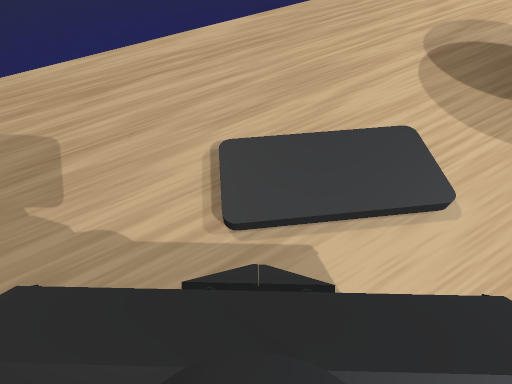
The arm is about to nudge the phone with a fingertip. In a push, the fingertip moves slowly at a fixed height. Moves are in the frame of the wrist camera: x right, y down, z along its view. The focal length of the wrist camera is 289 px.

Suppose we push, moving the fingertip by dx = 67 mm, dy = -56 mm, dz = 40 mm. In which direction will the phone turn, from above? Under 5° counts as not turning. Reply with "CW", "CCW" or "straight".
CCW

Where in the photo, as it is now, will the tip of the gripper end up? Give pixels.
[356, 170]

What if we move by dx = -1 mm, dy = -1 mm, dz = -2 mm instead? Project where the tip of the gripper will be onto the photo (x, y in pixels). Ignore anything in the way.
[255, 268]

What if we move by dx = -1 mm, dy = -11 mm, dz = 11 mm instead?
[257, 244]
